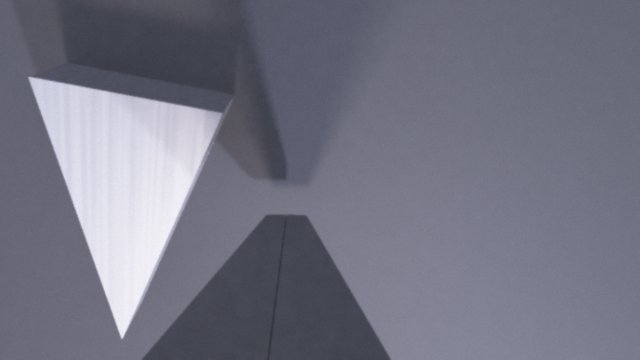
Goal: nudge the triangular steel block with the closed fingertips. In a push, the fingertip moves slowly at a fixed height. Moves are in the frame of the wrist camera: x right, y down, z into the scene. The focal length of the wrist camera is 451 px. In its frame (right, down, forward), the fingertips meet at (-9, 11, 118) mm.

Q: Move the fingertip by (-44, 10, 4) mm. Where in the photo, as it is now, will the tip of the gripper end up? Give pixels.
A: (124, 254)

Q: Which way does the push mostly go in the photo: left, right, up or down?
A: left

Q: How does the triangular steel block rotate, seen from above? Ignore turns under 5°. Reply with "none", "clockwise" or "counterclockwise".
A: clockwise

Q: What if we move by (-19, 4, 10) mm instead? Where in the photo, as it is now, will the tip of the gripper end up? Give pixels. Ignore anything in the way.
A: (221, 229)

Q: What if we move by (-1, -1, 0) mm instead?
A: (283, 218)

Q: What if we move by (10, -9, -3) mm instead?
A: (324, 186)

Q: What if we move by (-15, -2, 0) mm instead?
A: (229, 213)
